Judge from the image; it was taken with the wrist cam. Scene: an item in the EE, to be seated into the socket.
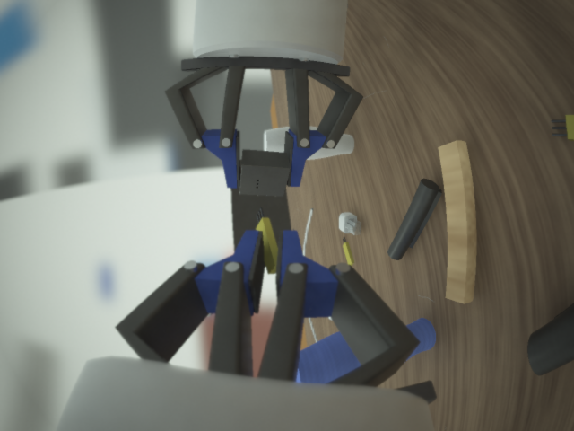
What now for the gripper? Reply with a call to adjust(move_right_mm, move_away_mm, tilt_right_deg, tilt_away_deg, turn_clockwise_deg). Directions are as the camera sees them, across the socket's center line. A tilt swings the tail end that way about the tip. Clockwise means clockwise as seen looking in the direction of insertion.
adjust(0.0, 0.0, -9, -7, -14)

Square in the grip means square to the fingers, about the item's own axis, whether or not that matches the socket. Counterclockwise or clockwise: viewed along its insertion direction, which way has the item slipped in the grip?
It has slipped clockwise in the grip.

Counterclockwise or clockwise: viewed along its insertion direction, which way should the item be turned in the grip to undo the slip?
It should be turned counterclockwise in the grip.

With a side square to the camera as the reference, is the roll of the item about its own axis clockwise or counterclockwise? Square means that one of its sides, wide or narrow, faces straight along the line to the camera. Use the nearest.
Clockwise

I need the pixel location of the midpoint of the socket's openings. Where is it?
(257, 184)

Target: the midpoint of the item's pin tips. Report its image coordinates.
(259, 211)

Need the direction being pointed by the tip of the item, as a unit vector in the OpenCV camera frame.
[-0.27, -0.80, 0.54]

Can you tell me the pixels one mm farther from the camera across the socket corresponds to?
1.4

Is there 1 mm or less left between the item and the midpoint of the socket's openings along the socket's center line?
No

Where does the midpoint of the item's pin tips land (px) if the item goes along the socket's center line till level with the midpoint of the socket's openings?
(257, 184)

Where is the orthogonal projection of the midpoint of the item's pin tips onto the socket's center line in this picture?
(259, 211)
